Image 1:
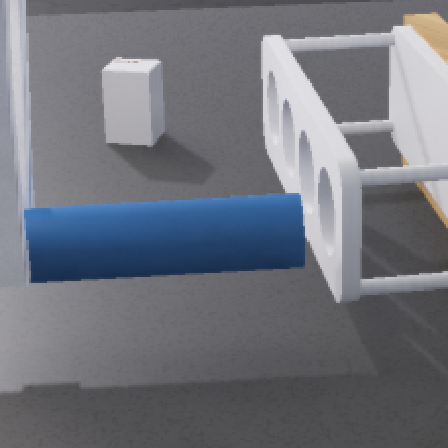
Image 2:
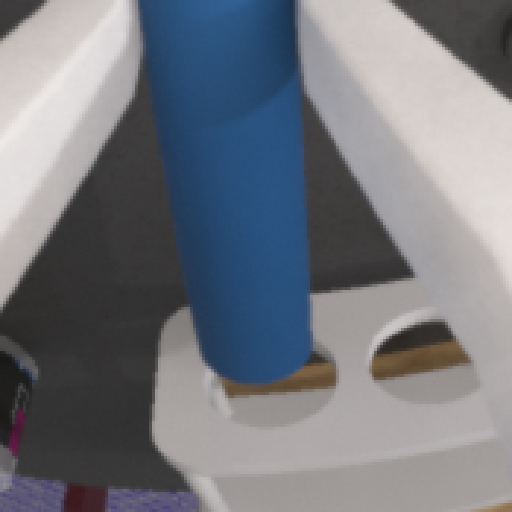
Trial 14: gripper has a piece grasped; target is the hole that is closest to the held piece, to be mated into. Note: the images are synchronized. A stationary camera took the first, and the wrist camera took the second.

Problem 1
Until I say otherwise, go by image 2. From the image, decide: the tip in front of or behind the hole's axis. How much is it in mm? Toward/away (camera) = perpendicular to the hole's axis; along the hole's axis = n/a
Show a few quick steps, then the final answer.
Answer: Image 2: tip at (255, 343), hole at (270, 377)
Image 1: tip at (301, 230), hole at (326, 211)
Let g be the gap along the axis, d the offset away from image 2's camera, and s the offset to the right in image 2
s ≈ -0.9 mm
In image 2 it looks 8.6 mm out along the axis: 0.52 g + 0.86 d = 8.6
In image 1 it looks 8.0 mm out along the axis: 0.98 g + 0.04 d + 0.17 s = 8.0
Solving: g = 8.1 mm, d = 5.1 mm
So: 5.1 mm behind

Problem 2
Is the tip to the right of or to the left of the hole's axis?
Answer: Left

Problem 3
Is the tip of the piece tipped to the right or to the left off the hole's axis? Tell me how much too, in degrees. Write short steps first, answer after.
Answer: Tip at (255, 343)
50 mm back along its center line: (236, 192)
If it were straight, that would be at (214, 194)
The difference has a component of 21.7 px to the right
At about 5.99 px/mm, that's 21.7 / 5.99 = 3.6 mm
Its tail end leans asin(3.6 / 50) = 4° that way, so its tip points to the left
So: 4 deg left
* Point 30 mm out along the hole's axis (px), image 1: (229, 218)
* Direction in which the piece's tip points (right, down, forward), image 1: [1.00, -0.06, 0.05]
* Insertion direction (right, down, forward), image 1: [0.99, -0.08, 0.12]
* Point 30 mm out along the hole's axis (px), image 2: (249, 305)
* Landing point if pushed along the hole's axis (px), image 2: (260, 361)
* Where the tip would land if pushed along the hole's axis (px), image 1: (327, 228)

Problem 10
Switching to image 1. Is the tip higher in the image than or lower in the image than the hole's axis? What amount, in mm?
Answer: 5.3 mm lower

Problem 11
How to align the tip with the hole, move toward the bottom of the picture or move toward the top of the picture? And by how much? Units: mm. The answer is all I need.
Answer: 5.3 mm up
